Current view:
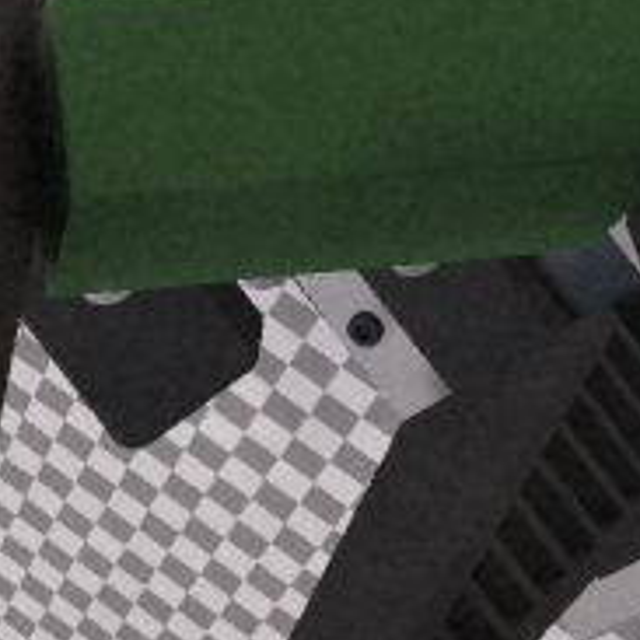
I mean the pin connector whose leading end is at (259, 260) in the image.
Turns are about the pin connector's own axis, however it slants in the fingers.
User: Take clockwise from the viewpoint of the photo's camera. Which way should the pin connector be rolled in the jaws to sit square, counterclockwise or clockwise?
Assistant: clockwise
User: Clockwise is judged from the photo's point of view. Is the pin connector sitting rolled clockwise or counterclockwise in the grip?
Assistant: counterclockwise
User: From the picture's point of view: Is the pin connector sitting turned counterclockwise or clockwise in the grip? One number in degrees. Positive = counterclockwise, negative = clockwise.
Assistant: 9
